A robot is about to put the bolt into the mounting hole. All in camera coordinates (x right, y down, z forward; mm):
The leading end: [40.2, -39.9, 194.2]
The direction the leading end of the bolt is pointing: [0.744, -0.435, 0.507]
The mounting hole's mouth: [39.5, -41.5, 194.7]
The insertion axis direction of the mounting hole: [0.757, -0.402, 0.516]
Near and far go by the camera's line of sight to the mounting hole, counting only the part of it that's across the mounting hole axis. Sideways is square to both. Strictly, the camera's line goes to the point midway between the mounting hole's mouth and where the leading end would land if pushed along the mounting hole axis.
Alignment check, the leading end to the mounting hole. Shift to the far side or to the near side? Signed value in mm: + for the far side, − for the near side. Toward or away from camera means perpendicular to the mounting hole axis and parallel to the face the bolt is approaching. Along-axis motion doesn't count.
1

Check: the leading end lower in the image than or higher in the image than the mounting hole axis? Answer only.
lower

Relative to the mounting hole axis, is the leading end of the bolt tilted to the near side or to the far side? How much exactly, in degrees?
0°

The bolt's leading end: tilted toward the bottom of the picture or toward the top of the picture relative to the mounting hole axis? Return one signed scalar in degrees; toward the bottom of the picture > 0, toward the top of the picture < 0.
-2
